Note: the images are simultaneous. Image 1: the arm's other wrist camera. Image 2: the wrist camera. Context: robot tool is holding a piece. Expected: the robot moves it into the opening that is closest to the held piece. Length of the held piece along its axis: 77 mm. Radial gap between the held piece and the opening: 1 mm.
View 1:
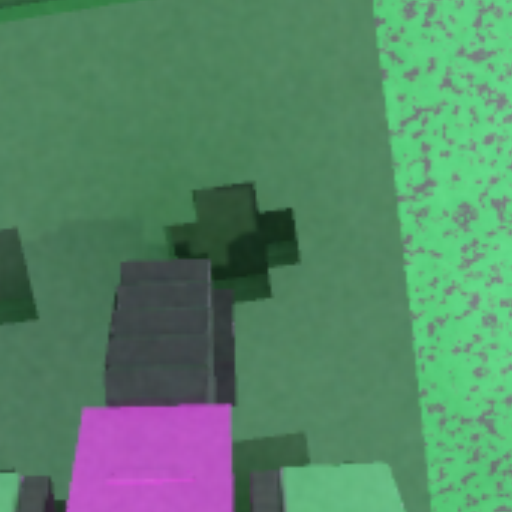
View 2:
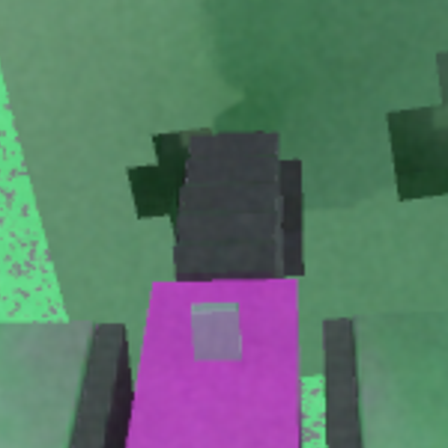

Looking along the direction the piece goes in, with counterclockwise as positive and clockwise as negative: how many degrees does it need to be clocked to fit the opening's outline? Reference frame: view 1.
7°

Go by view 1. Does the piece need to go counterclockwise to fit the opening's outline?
Yes

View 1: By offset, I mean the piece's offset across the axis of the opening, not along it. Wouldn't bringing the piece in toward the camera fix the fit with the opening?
Yes

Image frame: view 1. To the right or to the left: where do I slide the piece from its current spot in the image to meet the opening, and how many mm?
To the right, 6.7 mm

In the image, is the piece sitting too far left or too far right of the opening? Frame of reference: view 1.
Left

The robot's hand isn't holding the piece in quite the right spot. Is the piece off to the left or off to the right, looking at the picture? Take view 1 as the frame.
It's off to the left.
